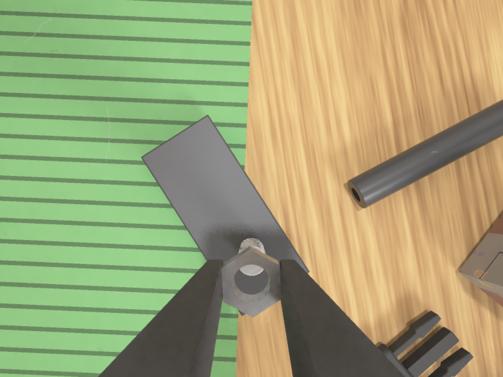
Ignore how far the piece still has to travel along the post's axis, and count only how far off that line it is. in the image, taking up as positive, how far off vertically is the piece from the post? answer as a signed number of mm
-4 mm
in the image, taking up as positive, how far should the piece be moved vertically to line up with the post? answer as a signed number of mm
+4 mm
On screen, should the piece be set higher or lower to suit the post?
higher
